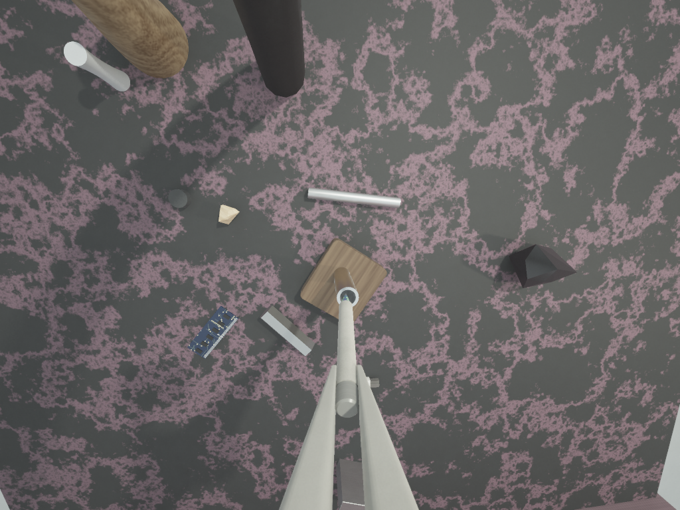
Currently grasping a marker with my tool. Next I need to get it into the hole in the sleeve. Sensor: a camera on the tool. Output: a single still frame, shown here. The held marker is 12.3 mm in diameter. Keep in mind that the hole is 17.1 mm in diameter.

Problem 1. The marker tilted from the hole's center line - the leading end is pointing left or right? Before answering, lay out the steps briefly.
Leading end at [345, 294]
50 mm back along its center line: [345, 319]
If it were straight, that would be at [351, 315]
The difference has a component of 6.2 px left
At about 1.2 px/mm, that's 6.2 / 1.2 = 5.2 mm
Its rear end leans asin(5.2 / 50) = 6° that way, so its leading end points right
Final answer: Right

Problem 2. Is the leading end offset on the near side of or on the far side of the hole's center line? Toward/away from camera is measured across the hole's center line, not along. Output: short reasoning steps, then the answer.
Leading end at [345, 294], hole at [347, 297]
Gap along the axis ≈ 5.3 mm
Pushed straight in, it lands at [345, 292]
Its miss has a component of 5.8 px to the near side
Scale that way ≈ 0.9 px/mm
Offset = 5.8 / 0.9 = 6.4 mm
Final answer: Near side

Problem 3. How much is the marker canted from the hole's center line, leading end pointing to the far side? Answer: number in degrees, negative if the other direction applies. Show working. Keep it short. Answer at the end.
Leading end at [345, 294]
50 mm back along its center line: [345, 319]
If it were straight, that would be at [351, 315]
The difference has a component of 2.9 px to the far side
At about 1.1 px/mm, that's 2.9 / 1.1 = 2.6 mm
Its rear end leans asin(2.6 / 50) = 3° that way, so its leading end points to the near side
Final answer: -3

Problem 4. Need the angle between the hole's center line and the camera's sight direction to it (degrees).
22

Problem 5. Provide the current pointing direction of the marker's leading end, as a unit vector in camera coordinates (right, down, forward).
[0.01, -0.29, 0.96]
